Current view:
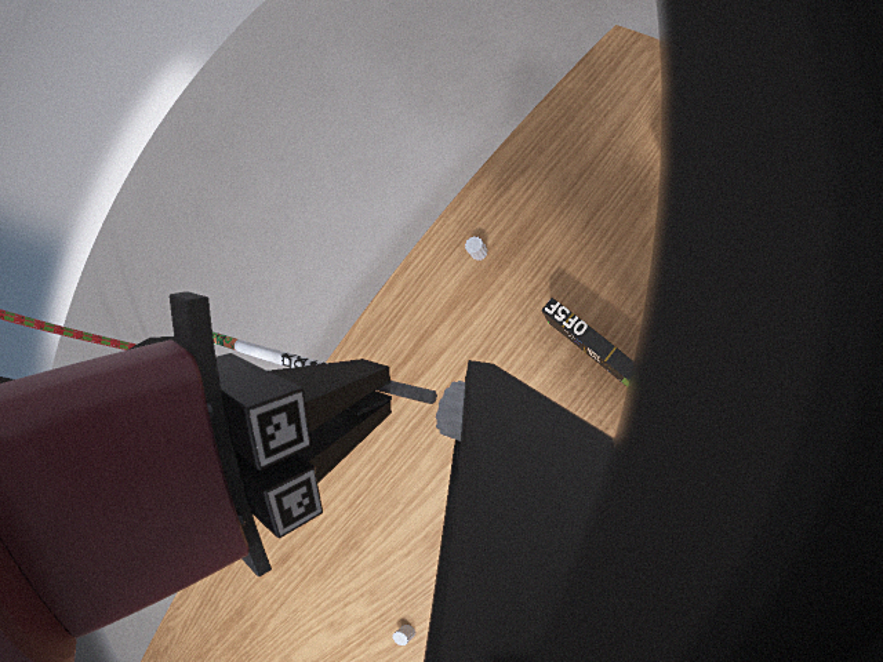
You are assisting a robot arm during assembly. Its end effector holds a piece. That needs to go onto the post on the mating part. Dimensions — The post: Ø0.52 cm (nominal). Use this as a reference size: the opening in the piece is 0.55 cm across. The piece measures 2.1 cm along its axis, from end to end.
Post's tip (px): (434, 397)
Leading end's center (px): (451, 407)
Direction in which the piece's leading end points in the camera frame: [-0.85, -0.18, 0.50]
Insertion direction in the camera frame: [-0.91, -0.14, 0.38]
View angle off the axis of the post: 67°
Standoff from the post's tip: 7.4 mm
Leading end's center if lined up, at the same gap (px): (453, 402)
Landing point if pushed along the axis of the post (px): (432, 403)

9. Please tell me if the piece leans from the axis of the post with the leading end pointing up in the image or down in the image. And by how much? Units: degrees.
Up, 4°

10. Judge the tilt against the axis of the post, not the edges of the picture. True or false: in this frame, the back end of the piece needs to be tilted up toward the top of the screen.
True

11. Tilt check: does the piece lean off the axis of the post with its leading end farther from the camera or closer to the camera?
Farther
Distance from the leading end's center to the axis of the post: 2.2 mm
